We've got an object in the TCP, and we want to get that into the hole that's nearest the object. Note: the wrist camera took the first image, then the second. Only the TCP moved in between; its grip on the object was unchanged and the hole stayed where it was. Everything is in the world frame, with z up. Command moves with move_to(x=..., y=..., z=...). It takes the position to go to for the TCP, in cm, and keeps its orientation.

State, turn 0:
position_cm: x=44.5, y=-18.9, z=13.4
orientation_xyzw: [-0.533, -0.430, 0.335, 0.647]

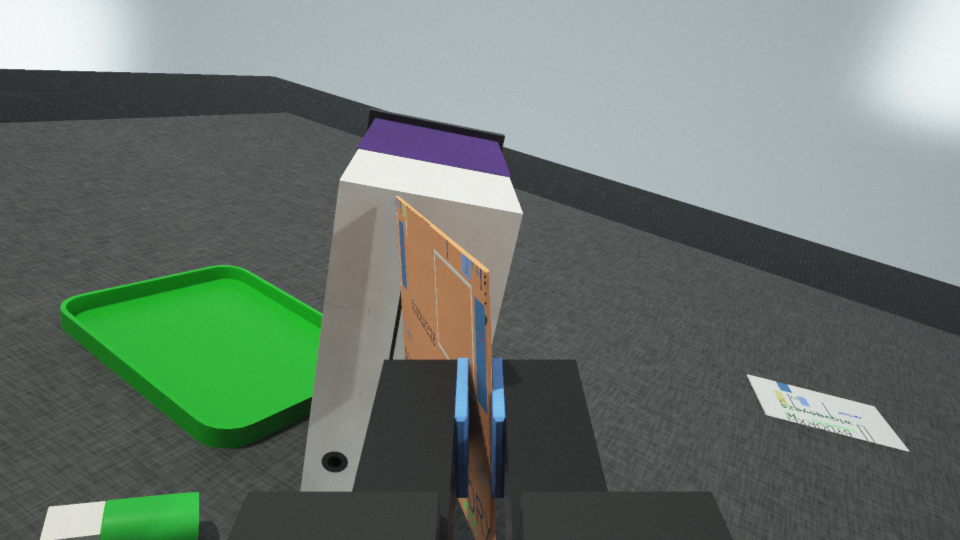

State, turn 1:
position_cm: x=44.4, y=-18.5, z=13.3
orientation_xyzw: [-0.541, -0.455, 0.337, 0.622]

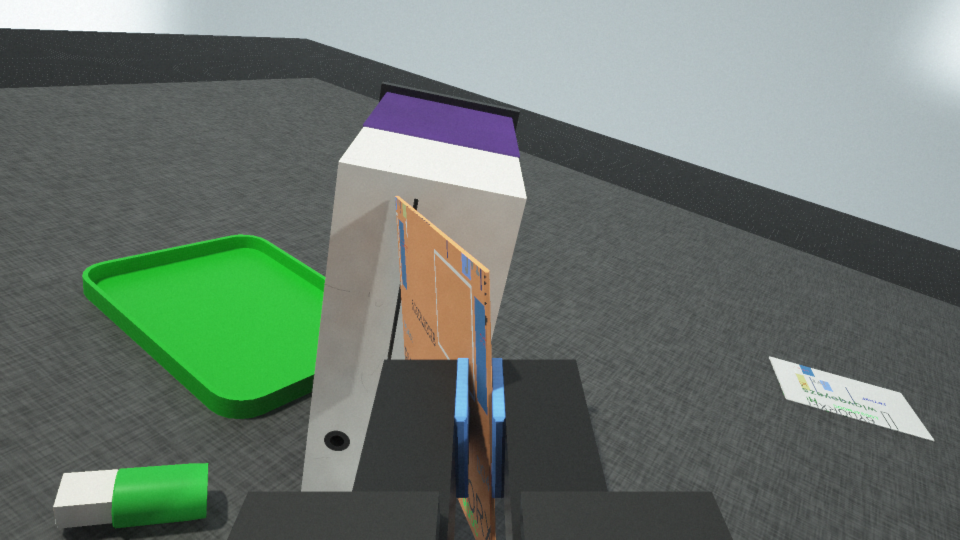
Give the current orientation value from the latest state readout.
[-0.541, -0.455, 0.337, 0.622]
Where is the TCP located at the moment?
x=44.4, y=-18.5, z=13.3
